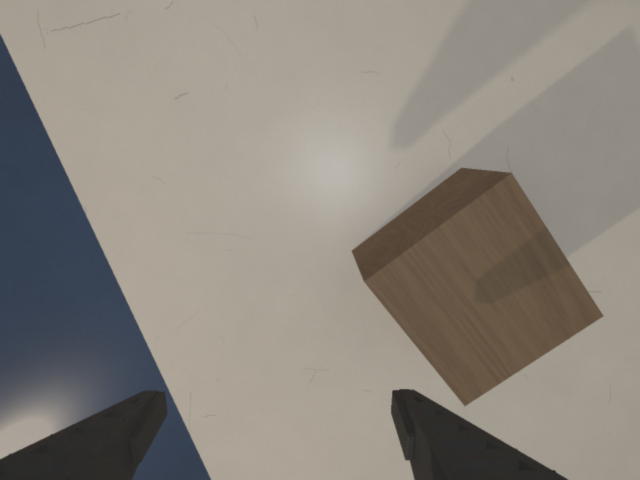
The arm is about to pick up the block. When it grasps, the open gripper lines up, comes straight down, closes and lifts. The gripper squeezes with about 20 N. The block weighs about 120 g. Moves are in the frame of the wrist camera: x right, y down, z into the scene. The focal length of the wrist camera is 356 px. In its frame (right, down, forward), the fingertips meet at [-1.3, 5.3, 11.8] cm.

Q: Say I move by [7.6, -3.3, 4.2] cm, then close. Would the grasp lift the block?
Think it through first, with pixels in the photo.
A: Open fingertips: [377, 285] and [540, 286]
Their height above the table: 1.8 cm
Way in: a finger hits the block at [578, 318].
Answer: No.

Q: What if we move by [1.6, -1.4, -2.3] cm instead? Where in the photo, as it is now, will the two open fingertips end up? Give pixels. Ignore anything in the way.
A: [191, 390] and [468, 388]
